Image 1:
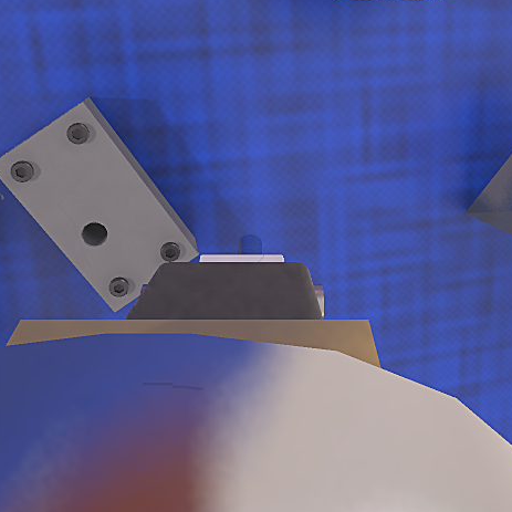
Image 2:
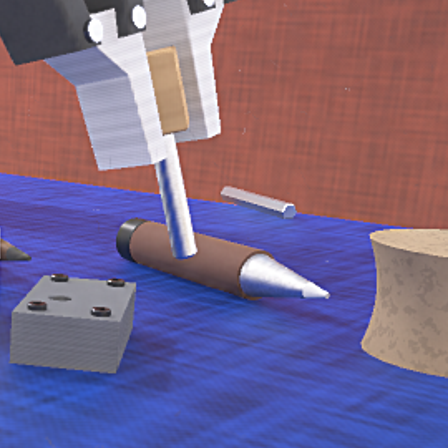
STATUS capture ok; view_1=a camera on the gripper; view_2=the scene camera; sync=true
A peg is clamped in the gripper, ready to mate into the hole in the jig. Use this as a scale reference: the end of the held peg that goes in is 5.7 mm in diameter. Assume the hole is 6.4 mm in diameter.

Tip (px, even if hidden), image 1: x=250, y=242
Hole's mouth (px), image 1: x=94, y=234
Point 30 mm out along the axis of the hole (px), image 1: x=80, y=282
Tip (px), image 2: x=185, y=256
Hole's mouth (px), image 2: x=60, y=298
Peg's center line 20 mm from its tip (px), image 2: x=169, y=176
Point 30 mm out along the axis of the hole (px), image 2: x=67, y=186
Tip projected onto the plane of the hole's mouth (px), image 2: x=178, y=325
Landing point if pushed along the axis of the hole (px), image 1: x=239, y=220
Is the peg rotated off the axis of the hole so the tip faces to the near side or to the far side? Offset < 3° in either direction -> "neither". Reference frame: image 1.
Near side
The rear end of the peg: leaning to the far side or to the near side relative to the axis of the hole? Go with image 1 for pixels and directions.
Far side
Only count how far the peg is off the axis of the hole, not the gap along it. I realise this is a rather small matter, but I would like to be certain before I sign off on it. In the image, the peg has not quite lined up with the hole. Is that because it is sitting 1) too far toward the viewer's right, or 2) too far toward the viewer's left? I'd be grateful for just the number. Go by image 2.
1
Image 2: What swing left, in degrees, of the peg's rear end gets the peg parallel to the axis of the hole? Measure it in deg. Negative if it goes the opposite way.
-16
